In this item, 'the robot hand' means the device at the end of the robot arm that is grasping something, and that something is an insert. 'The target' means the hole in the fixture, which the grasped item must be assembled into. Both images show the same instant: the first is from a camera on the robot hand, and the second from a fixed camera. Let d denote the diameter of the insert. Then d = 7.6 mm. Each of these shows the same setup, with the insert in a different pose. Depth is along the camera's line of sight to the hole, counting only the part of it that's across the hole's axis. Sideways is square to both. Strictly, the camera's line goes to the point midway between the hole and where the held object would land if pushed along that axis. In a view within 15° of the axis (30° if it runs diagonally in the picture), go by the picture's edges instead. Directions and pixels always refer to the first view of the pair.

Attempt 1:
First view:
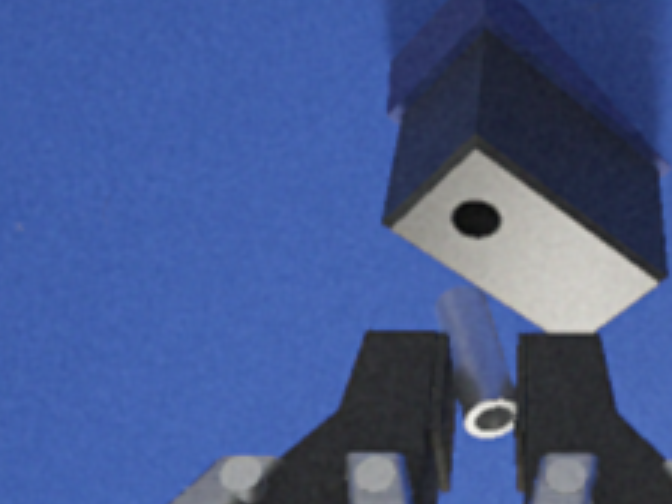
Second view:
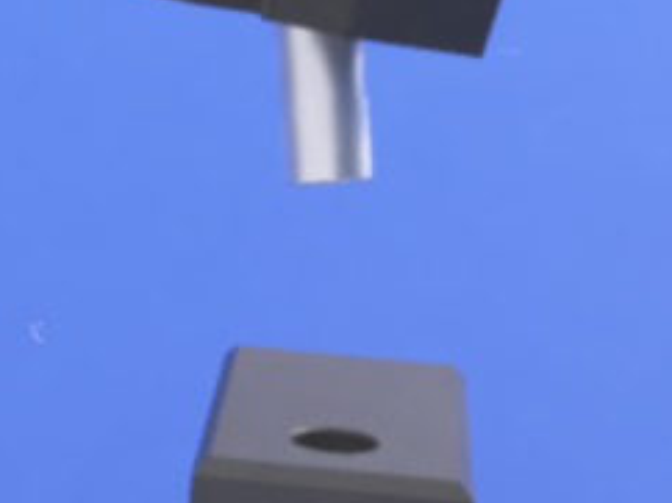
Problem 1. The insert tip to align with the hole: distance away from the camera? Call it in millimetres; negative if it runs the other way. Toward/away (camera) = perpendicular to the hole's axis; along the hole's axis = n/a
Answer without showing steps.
3.8
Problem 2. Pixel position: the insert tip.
(461, 305)
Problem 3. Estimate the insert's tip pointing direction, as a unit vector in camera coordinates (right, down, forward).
[-0.28, -0.72, 0.63]

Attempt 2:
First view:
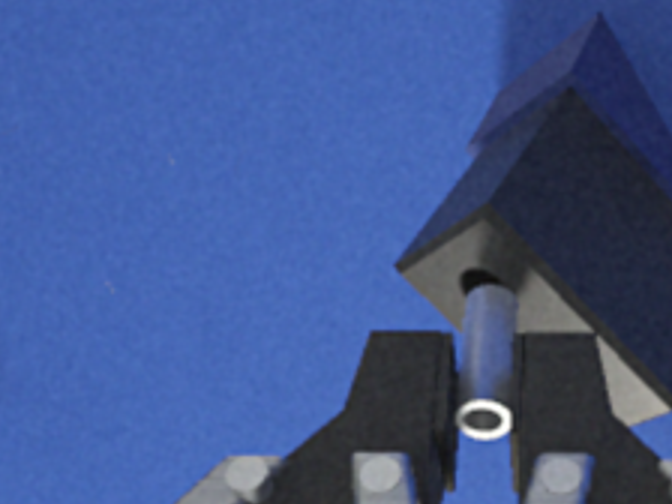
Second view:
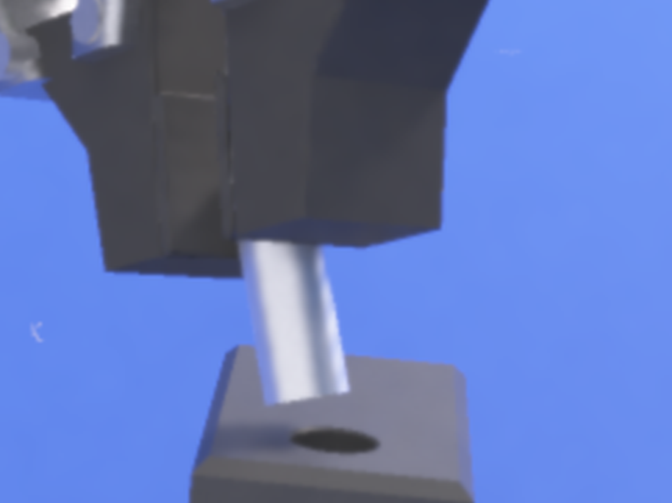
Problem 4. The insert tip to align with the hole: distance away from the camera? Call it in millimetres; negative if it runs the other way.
2.1
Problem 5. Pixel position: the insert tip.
(492, 304)
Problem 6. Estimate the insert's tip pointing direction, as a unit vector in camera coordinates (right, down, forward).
[-0.01, -0.73, 0.68]

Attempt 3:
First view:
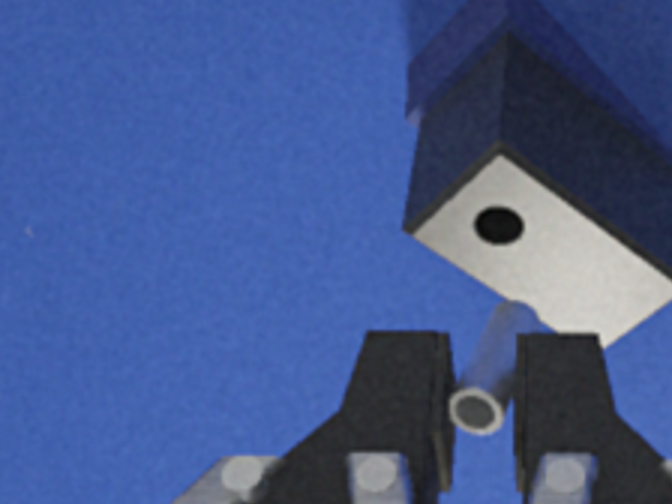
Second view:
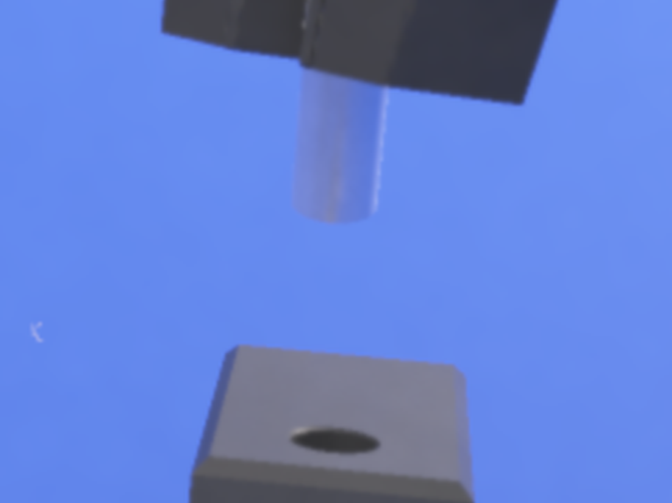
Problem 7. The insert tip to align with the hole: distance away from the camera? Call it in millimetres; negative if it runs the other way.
-0.2
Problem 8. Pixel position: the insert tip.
(516, 321)
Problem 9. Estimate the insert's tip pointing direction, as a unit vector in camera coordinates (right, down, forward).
[0.19, -0.57, 0.80]

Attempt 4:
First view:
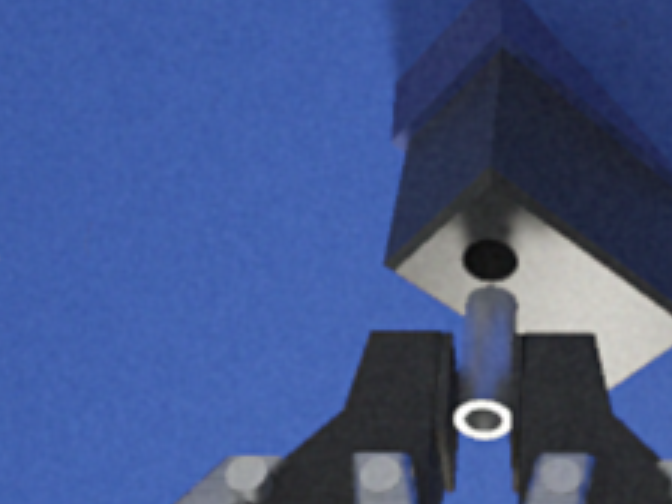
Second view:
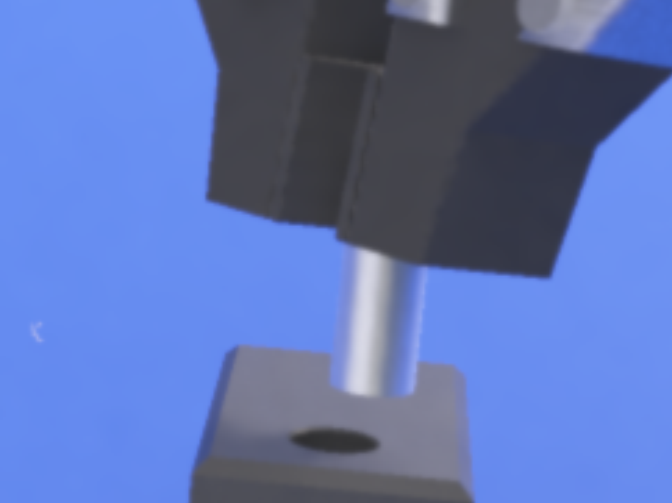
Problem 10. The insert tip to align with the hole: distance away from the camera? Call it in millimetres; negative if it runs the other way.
-4.2
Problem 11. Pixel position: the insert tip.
(492, 304)
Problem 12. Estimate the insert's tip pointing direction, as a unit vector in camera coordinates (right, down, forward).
[-0.01, -0.73, 0.68]

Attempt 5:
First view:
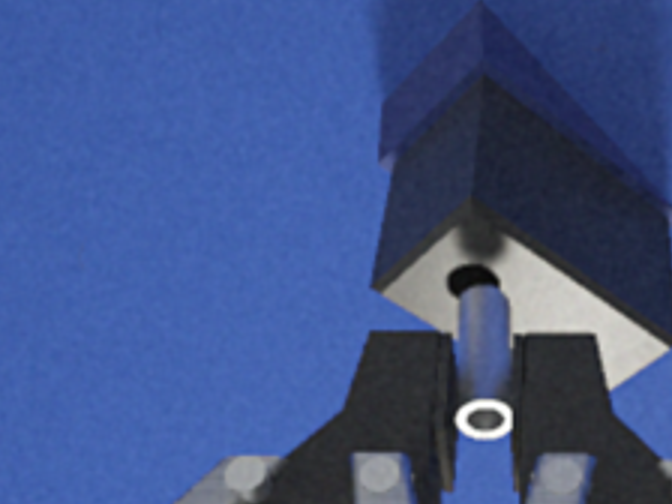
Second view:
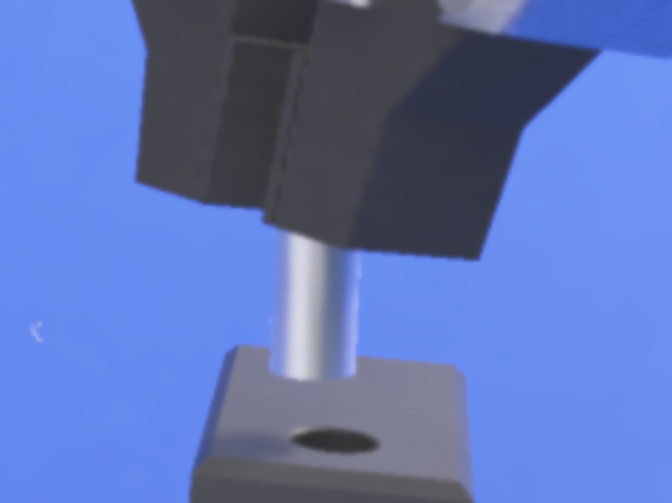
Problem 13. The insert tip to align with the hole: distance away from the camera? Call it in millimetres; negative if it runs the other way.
1.7
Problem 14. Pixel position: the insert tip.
(484, 305)
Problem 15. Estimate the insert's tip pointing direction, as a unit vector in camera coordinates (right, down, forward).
[-0.08, -0.73, 0.68]
